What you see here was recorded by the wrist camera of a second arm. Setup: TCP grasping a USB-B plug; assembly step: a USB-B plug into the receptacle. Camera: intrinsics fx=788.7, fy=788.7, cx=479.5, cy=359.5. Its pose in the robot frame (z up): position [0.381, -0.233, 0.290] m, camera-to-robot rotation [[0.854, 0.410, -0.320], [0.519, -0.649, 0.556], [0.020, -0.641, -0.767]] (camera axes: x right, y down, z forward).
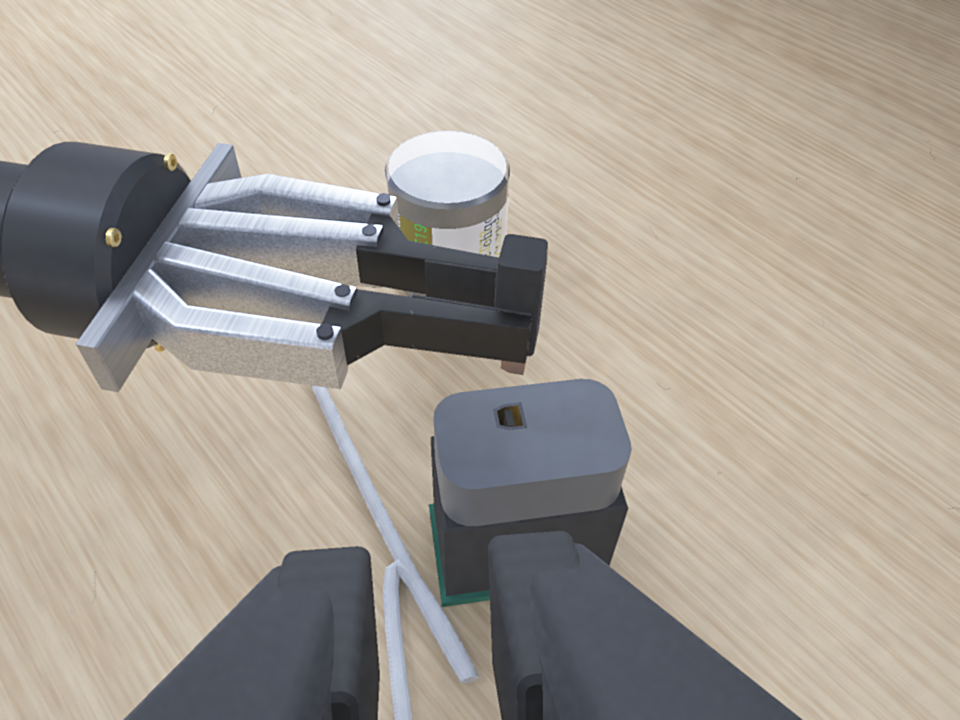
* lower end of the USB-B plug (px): x=513, y=364
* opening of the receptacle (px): x=509, y=416
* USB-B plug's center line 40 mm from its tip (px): x=521, y=269
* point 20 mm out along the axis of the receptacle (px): x=512, y=378
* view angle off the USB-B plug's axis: 39.7 degrees
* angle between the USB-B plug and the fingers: 90.0 degrees
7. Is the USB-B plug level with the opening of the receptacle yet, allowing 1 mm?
no
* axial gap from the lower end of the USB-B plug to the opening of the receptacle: 23 mm
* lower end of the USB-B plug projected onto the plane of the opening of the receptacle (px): x=510, y=408
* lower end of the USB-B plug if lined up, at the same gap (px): x=513, y=372
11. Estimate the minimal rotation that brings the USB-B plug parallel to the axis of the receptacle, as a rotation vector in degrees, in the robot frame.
[0, 0, 0]
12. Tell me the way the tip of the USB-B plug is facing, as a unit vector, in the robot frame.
[0.00, 0.00, -1.00]
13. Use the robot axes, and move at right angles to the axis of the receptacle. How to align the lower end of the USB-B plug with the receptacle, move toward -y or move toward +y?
-y
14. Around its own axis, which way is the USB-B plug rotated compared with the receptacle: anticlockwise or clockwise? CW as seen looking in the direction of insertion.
clockwise
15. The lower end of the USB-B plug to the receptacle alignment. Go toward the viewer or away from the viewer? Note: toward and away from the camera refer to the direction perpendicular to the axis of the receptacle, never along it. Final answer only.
toward
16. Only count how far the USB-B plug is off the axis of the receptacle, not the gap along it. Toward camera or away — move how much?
3 mm toward the camera.
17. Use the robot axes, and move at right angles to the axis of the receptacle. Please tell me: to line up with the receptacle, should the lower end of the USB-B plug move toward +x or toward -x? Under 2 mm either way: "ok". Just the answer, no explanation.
ok
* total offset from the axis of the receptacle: 3 mm
